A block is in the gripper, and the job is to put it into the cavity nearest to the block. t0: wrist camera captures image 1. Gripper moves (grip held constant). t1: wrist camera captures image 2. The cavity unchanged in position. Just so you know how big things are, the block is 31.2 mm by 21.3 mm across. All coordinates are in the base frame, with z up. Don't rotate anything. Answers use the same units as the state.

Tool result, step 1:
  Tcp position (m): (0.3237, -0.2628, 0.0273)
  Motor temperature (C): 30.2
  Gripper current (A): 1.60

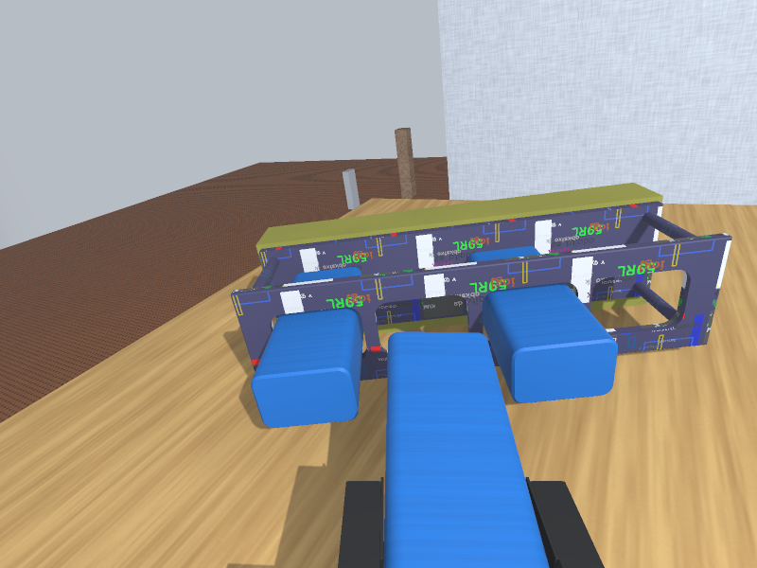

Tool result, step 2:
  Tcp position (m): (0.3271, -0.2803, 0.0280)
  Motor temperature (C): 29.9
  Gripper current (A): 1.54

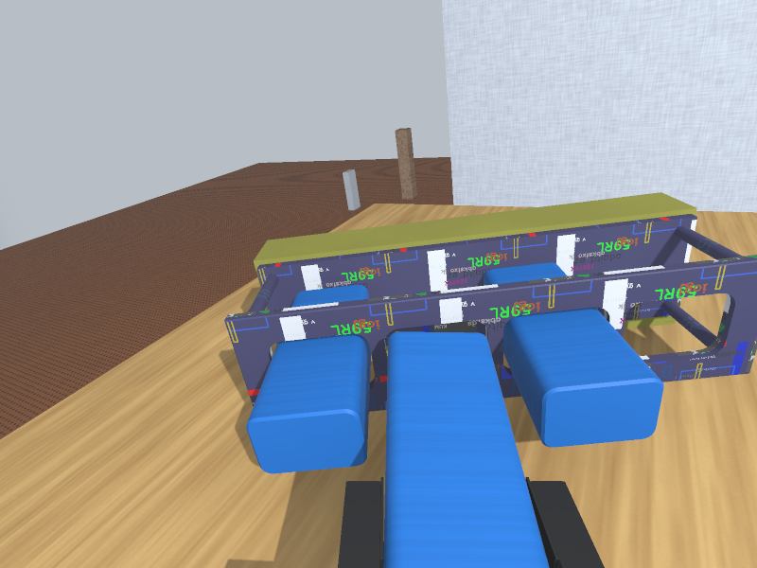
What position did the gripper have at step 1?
(0.3237, -0.2628, 0.0273)
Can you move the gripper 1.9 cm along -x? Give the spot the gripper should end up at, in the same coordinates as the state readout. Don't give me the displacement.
(0.3081, -0.2803, 0.0280)
